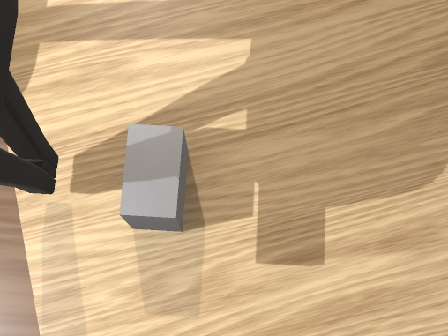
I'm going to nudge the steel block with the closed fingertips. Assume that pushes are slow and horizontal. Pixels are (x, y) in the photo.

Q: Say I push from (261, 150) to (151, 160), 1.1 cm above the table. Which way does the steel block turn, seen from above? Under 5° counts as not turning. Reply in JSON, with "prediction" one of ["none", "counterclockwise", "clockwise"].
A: {"prediction": "counterclockwise"}
